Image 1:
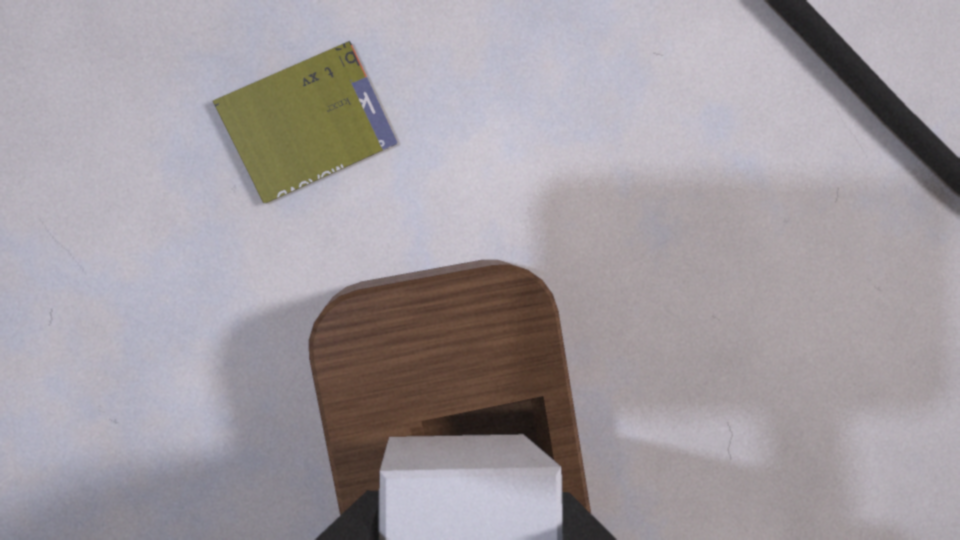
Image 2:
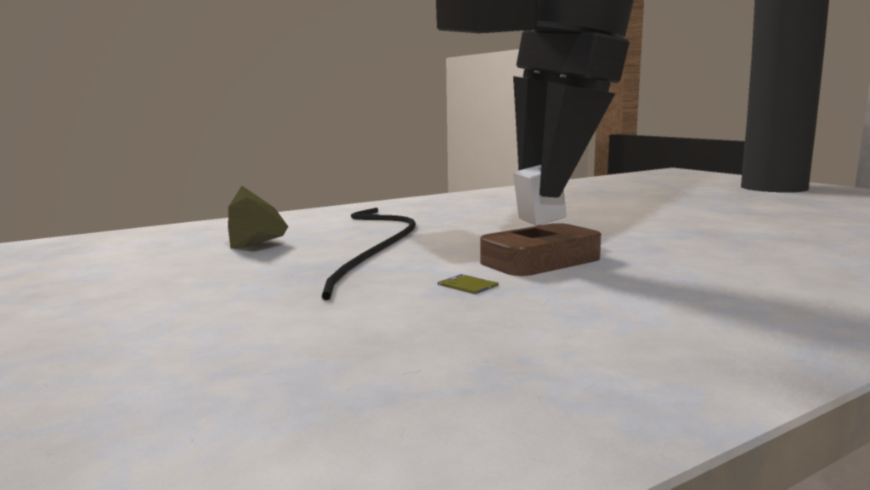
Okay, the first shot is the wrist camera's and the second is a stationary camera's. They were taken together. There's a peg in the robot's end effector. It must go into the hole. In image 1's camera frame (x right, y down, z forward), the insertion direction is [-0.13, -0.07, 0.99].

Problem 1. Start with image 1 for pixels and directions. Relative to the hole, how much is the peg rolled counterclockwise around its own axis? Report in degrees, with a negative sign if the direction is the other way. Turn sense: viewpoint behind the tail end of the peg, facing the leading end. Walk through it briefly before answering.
Across its leading end, its midline runs from (393, 505) to (518, 502)
Matched to the hole, that would run from (394, 517) to (517, 490)
So it's rolled about 11° clockwise
So: -11
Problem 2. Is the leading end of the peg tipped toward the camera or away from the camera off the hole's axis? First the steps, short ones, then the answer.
If it were straight, the peg would be seen about 23° from end-on
It's seen about 13° from end-on
Its tail end leans 23 - 13 = 10° toward the camera, so its leading end points away from the camera
So: away
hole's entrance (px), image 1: (493, 468)
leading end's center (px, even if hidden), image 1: (456, 503)
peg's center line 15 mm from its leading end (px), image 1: (462, 524)
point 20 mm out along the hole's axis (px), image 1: (509, 508)
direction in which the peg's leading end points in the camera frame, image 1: [-0.09, 0.10, 0.99]
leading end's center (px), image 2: (542, 218)
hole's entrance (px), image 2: (533, 232)
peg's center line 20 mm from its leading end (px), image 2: (539, 192)
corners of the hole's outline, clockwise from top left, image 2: (509, 232), (535, 227), (558, 233), (531, 238)
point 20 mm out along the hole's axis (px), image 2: (534, 206)
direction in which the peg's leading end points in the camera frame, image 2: [0.17, 0.93, 0.32]
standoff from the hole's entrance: 12.3 mm
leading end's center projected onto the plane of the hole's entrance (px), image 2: (542, 234)
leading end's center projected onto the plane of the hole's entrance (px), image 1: (451, 479)
